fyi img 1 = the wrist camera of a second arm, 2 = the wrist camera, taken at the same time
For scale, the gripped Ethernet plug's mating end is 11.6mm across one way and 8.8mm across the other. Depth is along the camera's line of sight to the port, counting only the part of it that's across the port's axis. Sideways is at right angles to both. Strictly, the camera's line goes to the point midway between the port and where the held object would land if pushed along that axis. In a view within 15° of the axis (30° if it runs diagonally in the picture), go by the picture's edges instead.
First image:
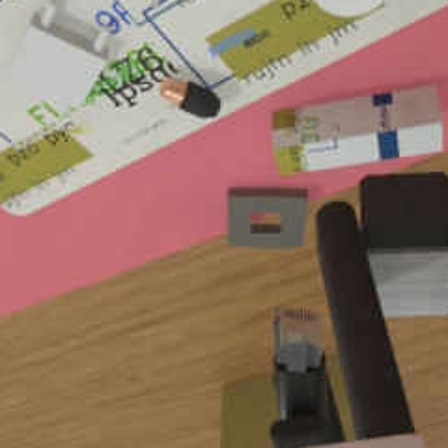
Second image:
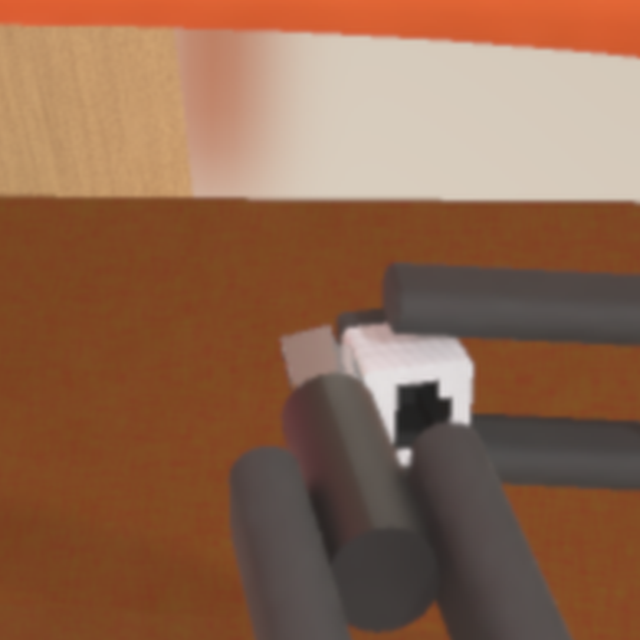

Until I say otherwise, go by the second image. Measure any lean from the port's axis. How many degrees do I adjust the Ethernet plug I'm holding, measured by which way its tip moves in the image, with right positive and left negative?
-2°

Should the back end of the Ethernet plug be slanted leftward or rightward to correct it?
It should be slanted rightward.

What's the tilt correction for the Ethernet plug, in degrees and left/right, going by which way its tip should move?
2° left

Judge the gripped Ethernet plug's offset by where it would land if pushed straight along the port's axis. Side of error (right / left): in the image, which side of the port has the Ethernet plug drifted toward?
Left

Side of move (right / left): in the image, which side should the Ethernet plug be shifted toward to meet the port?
Right

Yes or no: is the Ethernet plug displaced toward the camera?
Yes

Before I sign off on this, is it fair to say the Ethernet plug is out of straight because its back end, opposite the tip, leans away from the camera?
No

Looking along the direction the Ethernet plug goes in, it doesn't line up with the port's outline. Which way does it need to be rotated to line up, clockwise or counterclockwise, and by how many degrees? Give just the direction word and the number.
clockwise 9
